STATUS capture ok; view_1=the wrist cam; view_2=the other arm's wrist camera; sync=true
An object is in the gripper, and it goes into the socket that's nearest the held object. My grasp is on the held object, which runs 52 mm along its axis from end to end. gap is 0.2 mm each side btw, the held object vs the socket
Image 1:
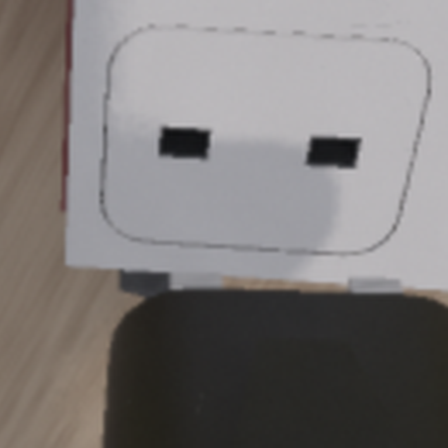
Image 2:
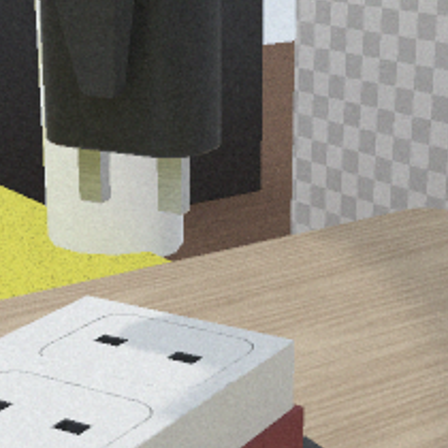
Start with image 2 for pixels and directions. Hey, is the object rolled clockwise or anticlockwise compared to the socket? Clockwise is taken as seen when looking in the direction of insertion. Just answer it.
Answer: anticlockwise

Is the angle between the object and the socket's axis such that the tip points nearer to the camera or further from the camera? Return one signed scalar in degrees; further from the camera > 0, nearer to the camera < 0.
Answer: 0

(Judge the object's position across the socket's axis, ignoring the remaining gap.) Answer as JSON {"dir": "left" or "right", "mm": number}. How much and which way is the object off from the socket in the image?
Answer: {"dir": "left", "mm": 2.3}

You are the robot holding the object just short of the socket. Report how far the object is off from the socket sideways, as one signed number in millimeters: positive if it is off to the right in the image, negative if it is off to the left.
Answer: -2.3 mm
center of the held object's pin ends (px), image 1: (283, 285)
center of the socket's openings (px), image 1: (258, 147)
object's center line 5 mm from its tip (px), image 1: (285, 310)
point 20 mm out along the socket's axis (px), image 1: (264, 223)
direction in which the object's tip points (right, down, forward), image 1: [0.07, -0.66, 0.75]
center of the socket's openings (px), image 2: (147, 348)
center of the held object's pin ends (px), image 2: (134, 206)
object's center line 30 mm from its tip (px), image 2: (130, 79)
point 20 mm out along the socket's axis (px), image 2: (145, 272)
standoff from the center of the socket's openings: 36.6 mm
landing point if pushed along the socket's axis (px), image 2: (137, 350)
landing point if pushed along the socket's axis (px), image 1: (269, 135)
